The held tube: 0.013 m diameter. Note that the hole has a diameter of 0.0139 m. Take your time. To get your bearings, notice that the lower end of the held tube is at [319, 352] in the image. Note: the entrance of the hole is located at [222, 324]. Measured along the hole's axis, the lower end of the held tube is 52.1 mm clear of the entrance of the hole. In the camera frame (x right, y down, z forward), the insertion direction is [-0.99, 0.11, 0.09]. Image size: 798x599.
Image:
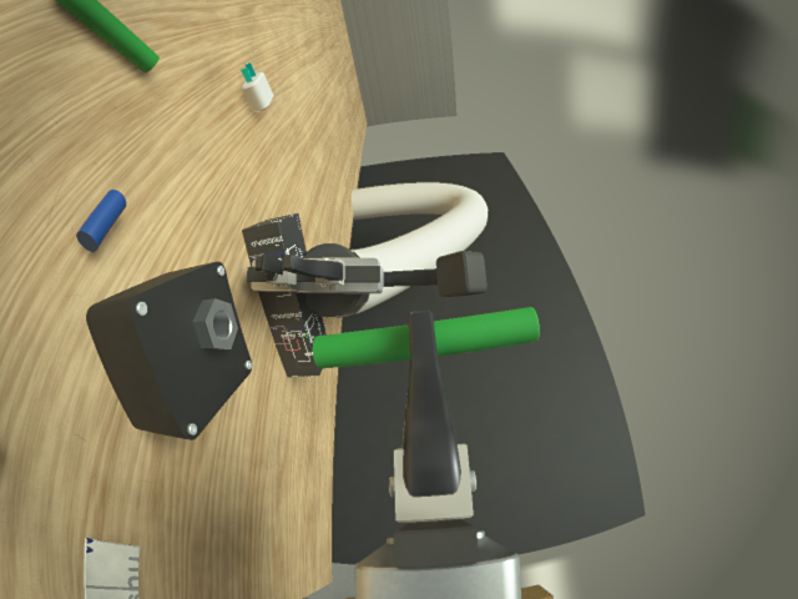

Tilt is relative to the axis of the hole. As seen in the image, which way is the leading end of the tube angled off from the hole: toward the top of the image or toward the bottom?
bottom
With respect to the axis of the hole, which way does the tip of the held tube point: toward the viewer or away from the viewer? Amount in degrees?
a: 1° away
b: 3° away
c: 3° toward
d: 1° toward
b
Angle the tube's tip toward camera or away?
toward
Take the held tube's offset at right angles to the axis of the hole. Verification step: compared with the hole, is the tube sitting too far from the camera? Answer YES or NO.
NO
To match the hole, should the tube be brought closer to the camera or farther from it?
Farther
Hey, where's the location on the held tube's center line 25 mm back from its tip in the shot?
[381, 345]
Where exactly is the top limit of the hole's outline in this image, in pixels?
[221, 310]
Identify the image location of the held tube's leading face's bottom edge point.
[321, 368]
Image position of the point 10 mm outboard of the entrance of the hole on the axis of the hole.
[239, 323]
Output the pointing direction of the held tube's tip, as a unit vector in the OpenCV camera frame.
[-0.98, 0.14, 0.14]
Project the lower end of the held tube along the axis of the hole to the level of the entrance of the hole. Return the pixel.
[216, 357]
